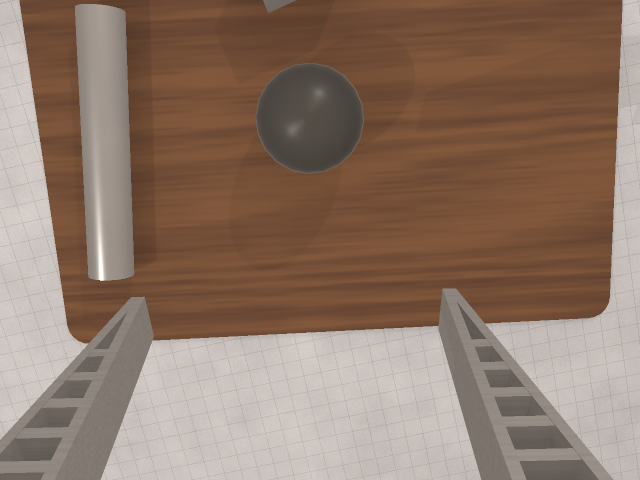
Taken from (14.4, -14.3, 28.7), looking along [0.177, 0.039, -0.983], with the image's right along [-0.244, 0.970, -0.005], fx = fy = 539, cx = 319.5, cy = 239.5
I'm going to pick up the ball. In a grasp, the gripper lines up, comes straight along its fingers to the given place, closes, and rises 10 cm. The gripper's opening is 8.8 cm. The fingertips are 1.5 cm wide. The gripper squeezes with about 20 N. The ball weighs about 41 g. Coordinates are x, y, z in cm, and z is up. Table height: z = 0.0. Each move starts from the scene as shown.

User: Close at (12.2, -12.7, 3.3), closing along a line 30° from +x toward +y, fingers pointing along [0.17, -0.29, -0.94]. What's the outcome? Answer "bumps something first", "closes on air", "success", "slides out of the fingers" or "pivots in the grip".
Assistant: slides out of the fingers

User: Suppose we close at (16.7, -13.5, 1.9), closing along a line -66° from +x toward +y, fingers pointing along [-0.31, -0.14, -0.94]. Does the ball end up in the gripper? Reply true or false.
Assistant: false

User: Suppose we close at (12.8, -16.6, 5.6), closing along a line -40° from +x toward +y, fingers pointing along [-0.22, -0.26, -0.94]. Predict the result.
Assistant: The fingers miss it, and close on air.

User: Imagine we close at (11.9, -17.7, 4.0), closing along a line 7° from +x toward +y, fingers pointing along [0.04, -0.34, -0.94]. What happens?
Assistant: A finger catches its edge, and pushes it aside.

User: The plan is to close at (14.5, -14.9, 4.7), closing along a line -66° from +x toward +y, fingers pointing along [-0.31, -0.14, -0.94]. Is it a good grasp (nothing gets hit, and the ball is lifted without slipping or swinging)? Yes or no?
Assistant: No

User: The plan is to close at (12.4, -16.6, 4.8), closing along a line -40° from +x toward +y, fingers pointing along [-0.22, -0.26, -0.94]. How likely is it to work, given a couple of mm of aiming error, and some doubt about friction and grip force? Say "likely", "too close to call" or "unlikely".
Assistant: unlikely
